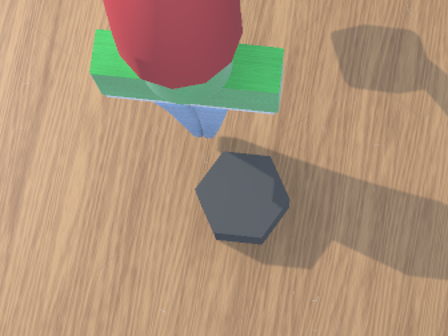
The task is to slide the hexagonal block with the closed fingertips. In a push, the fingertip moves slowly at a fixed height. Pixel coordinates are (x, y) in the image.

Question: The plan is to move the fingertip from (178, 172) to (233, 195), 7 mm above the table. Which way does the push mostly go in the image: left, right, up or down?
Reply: right

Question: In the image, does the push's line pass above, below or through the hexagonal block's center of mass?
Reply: Through it

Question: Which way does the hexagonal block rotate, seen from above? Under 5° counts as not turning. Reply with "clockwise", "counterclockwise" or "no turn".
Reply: no turn
